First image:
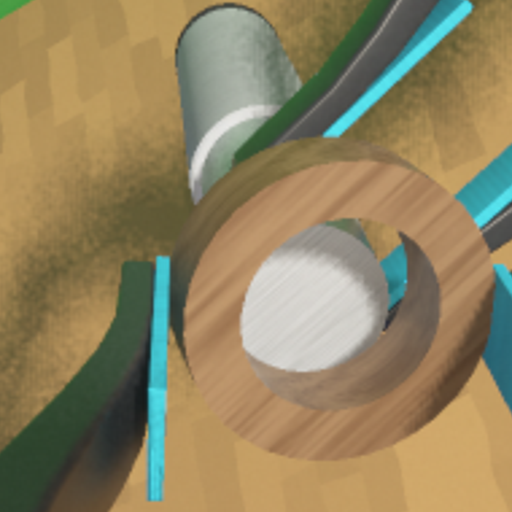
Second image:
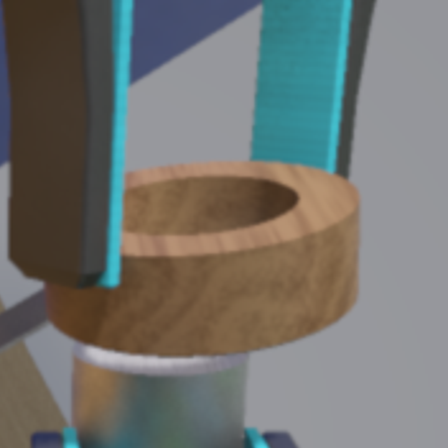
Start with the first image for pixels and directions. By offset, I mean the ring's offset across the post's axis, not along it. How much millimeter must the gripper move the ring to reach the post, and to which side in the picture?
2.0 mm to the left
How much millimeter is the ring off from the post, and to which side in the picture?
2.0 mm to the right
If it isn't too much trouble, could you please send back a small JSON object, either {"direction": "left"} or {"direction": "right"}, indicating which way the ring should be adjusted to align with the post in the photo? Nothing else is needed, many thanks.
{"direction": "left"}
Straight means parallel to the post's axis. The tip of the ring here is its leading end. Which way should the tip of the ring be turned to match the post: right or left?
Right
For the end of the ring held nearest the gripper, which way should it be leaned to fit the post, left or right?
left
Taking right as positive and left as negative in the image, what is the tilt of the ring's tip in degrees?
-9°
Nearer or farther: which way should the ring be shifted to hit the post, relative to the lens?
Farther
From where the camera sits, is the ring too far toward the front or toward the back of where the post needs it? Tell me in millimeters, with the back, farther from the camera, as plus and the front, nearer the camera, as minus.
-5.4 mm
